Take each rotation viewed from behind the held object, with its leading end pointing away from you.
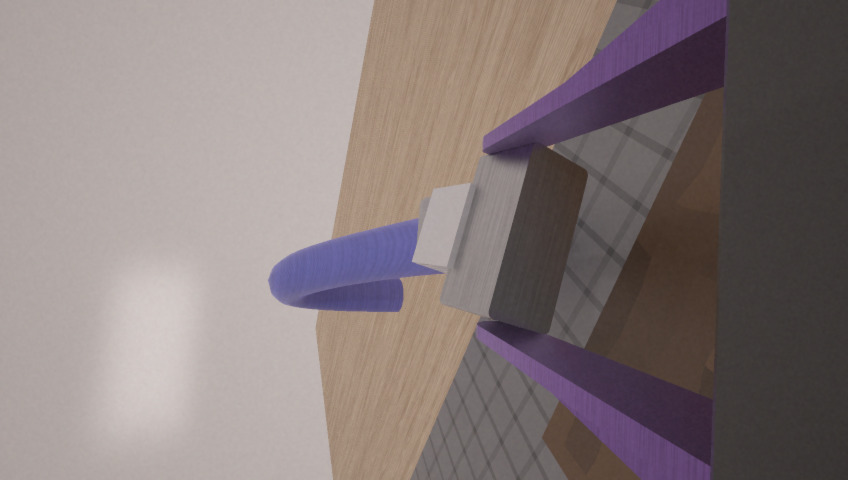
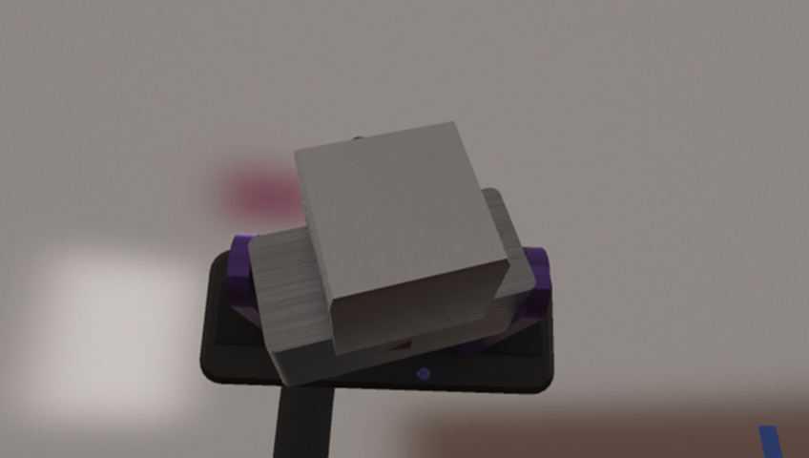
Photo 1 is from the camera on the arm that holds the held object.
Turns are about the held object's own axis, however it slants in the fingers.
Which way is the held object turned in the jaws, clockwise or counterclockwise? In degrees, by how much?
clockwise, 17 degrees
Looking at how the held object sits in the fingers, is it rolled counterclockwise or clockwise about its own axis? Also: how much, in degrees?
clockwise, 17 degrees
